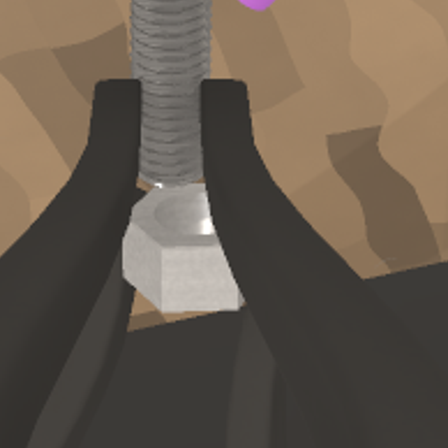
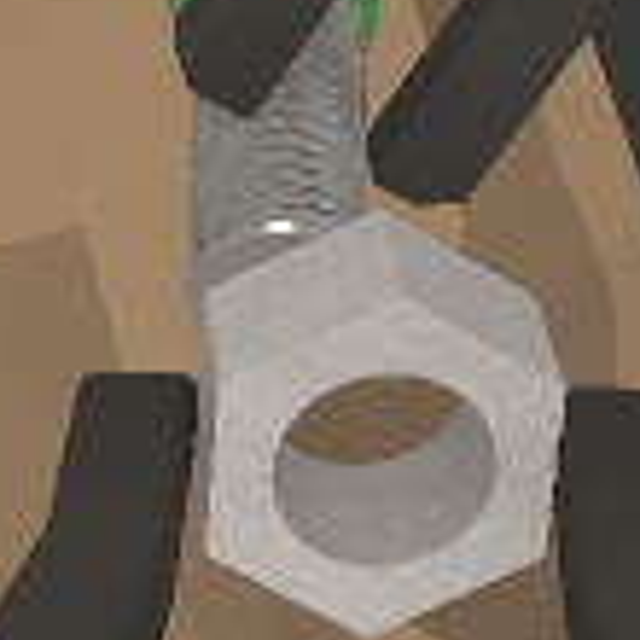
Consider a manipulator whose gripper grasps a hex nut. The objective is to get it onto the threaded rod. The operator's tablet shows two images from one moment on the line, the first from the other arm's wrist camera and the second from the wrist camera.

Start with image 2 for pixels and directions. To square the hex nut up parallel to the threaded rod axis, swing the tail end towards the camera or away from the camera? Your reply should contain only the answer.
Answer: away
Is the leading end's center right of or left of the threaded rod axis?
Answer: right
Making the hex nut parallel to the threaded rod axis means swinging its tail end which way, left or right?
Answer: left
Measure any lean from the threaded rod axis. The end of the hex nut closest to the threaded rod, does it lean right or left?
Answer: It leans left.
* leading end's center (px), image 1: [195, 213]
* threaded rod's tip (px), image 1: [170, 165]
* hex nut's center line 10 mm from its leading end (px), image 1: [195, 273]
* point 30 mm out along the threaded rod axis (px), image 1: [169, 324]
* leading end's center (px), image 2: [362, 373]
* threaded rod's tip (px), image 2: [283, 304]
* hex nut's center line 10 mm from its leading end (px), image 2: [384, 469]
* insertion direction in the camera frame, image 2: [-0.02, -0.49, 0.87]
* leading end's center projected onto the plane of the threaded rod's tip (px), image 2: [358, 303]
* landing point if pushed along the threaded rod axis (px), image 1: [195, 175]
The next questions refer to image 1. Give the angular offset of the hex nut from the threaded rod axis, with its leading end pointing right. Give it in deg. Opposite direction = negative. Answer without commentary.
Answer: -1
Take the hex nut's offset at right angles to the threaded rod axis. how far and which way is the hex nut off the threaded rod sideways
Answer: 3.9 mm right
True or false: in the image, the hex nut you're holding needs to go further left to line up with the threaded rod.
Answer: True
